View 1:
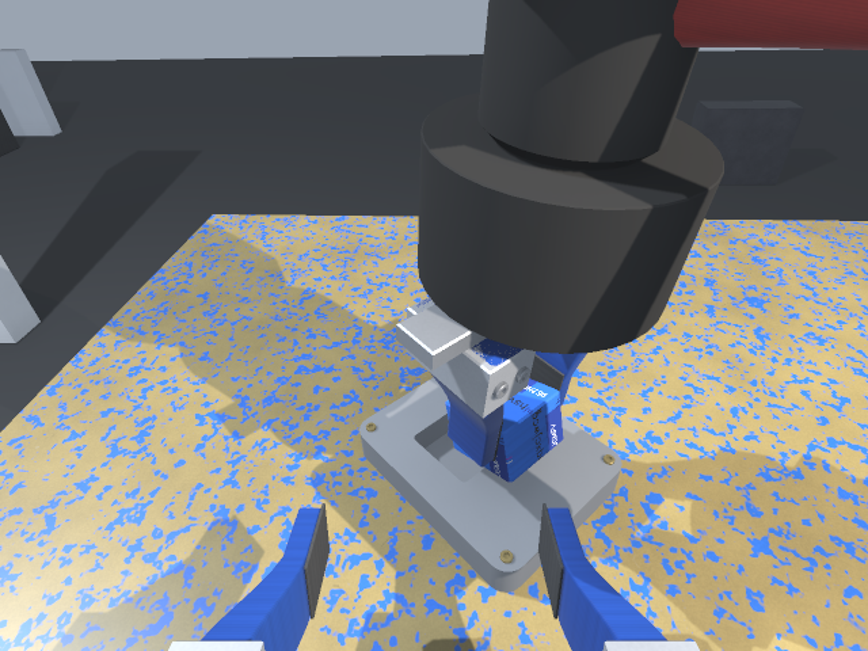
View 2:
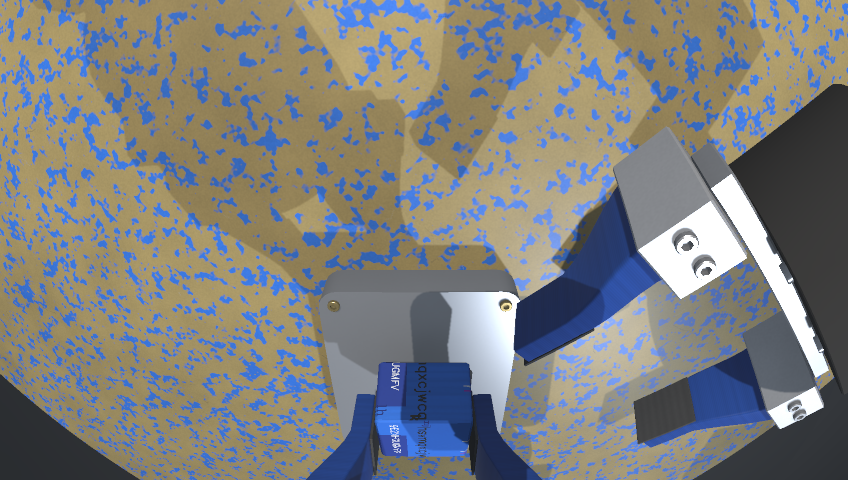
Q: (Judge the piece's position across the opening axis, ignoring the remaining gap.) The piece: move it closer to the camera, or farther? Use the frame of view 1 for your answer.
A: Farther
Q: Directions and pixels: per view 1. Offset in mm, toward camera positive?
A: 11.1 mm
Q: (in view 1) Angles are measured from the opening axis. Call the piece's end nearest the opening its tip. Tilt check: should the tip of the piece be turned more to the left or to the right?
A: left
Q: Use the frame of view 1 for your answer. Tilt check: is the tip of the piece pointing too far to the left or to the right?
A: right
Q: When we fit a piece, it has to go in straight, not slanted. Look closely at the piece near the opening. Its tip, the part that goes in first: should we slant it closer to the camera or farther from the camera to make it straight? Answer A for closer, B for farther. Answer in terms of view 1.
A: B
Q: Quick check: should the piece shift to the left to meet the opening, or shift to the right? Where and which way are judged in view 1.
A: It should shift to the left.
